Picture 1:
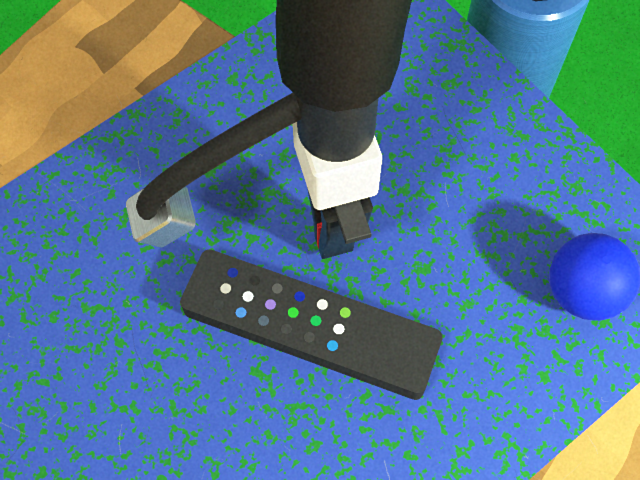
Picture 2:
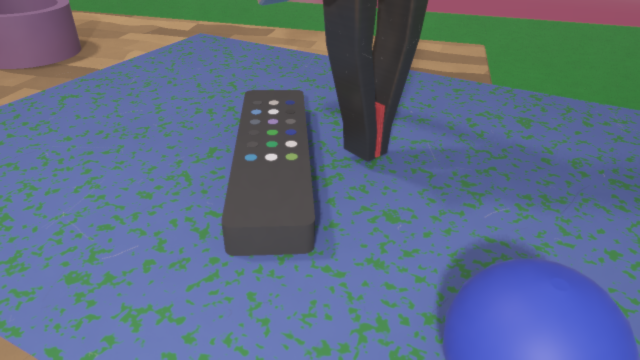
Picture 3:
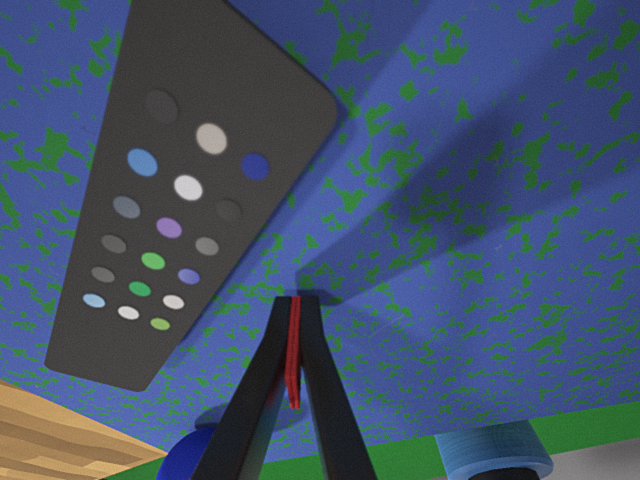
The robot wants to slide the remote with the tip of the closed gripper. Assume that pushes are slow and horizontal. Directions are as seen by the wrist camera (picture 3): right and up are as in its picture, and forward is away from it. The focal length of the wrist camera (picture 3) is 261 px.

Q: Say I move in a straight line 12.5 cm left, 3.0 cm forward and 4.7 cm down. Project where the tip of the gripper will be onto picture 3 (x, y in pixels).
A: [85, 379]

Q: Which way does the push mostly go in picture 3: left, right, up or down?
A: left

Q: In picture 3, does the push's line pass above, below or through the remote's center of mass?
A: Below it

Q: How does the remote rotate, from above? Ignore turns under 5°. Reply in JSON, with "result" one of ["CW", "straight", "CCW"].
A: {"result": "CW"}
